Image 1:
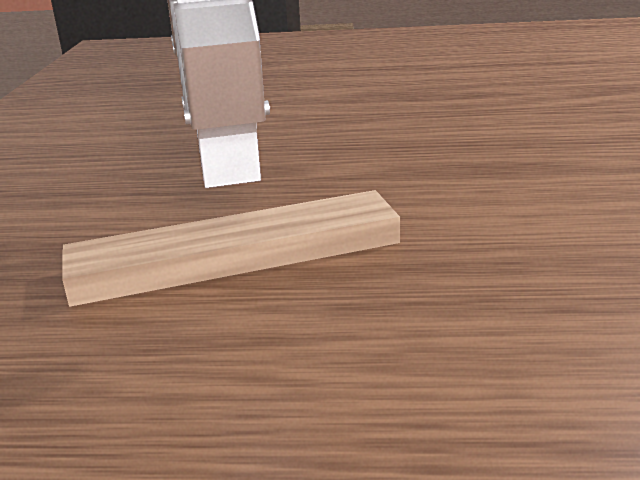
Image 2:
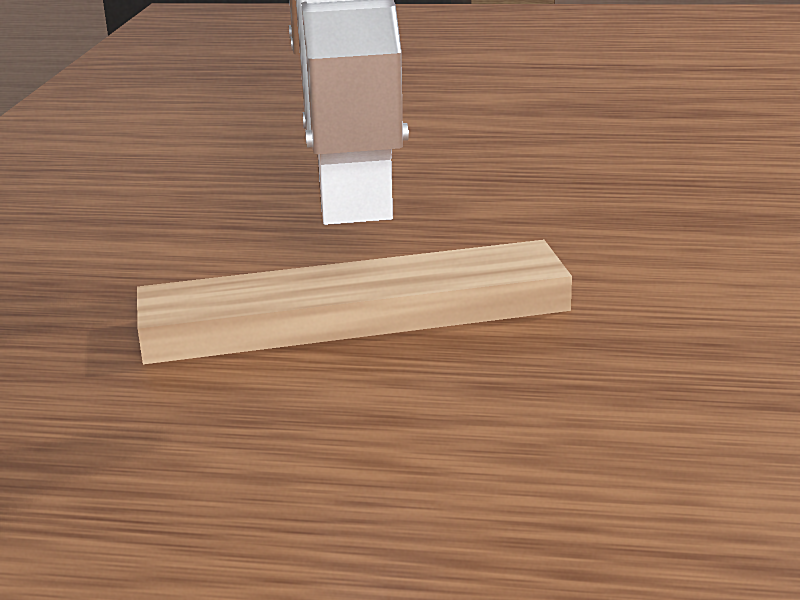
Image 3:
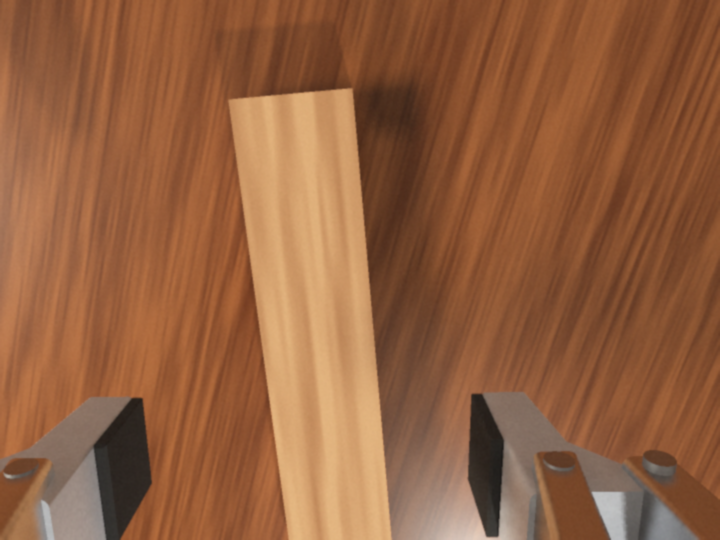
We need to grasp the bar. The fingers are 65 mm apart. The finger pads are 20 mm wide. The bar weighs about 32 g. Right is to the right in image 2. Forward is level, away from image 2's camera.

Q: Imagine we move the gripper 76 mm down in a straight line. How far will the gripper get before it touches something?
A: About 53 mm
